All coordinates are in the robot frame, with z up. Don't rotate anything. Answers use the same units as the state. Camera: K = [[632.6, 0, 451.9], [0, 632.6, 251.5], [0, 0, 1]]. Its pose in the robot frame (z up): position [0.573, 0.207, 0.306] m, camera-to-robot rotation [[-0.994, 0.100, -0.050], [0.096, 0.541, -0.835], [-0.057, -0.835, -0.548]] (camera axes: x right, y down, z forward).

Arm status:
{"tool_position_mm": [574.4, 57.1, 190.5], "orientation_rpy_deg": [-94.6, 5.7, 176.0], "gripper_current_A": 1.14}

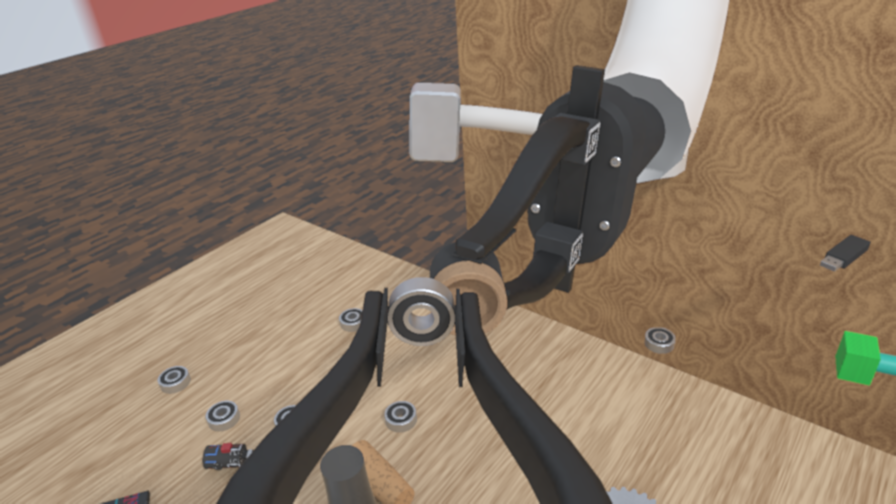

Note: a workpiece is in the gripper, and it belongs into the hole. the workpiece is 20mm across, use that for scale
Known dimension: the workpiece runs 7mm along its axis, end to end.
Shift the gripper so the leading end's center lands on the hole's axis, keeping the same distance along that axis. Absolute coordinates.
[559.9, 59.3, 174.3]
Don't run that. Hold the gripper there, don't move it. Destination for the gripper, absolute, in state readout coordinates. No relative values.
[574.4, 57.1, 190.5]
